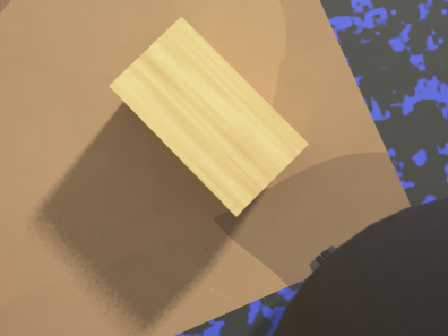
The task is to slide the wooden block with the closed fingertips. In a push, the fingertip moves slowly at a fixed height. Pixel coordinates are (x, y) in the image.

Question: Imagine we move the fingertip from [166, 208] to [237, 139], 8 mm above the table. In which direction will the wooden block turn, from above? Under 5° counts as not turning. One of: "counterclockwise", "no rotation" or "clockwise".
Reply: counterclockwise
